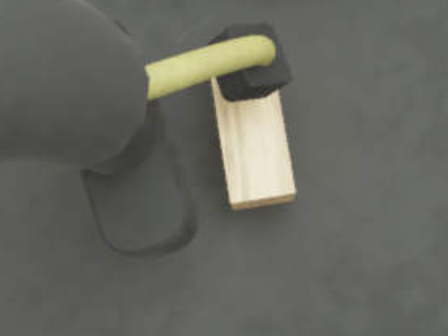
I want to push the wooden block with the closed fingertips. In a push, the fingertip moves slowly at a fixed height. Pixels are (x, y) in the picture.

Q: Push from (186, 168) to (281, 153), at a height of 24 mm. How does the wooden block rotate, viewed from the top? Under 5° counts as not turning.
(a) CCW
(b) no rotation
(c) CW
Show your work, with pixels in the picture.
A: In the picture, it goes mostly right.
The center of mass is at (250, 125).
The push's line passes below the center of mass.
Pushing right, below the center of mass, turns it counterclockwise.
Answer: a
